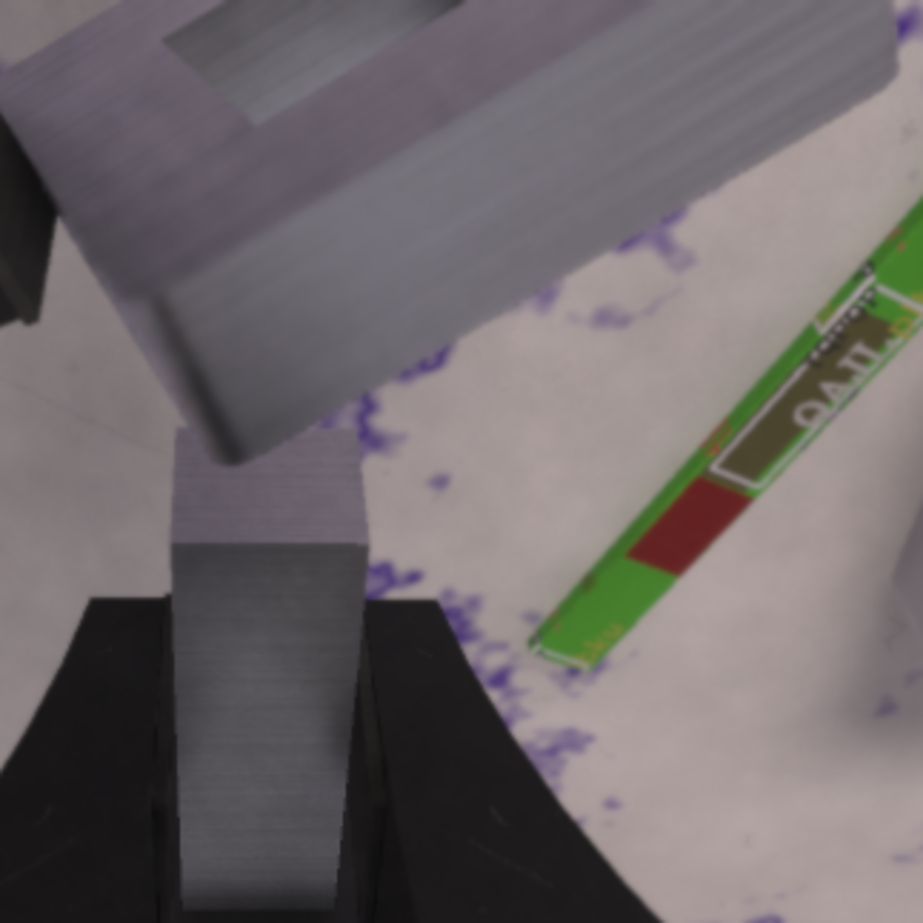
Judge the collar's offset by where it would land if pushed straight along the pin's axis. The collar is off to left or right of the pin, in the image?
Right
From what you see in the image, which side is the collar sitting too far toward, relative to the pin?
The right
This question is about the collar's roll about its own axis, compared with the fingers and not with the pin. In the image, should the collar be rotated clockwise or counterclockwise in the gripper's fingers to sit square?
clockwise
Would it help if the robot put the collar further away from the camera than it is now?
Yes
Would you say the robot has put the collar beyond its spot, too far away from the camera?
No
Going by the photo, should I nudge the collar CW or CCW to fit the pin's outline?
Nudge it 19° CW.
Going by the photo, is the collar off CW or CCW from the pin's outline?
It's off 19° CCW.
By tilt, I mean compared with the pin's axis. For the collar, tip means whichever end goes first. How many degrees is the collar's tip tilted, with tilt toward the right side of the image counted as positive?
24°
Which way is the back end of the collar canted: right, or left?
It's canted left.
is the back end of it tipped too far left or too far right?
left
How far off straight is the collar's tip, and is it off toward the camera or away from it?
4°, away from the camera
